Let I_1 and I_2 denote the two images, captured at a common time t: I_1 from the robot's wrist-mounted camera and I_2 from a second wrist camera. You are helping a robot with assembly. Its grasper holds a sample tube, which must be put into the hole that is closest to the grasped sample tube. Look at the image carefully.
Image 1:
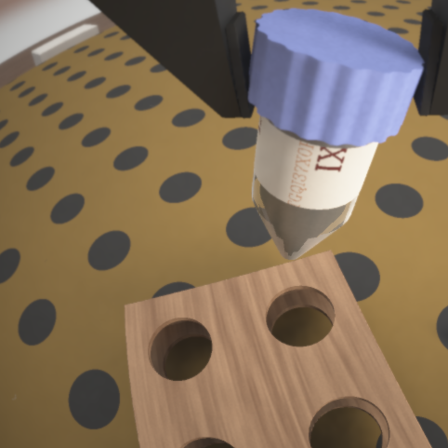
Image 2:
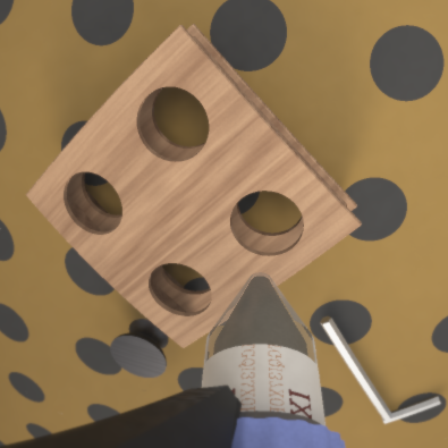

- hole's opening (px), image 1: (300, 314)
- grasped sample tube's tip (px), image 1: (290, 251)
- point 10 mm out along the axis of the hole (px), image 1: (298, 300)
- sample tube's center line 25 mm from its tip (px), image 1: (306, 181)
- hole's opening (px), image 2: (266, 224)
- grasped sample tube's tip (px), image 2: (260, 280)
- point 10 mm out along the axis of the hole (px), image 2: (263, 239)
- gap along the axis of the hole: 33.6 mm
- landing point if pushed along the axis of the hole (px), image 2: (271, 220)
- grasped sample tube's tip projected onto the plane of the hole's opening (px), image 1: (297, 310)
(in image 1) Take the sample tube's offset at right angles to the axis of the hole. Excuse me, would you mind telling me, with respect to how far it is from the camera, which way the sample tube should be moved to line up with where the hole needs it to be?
Nearer the camera
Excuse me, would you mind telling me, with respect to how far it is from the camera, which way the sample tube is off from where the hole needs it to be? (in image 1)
Too far from the camera
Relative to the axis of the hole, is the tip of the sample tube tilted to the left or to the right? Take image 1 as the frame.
left
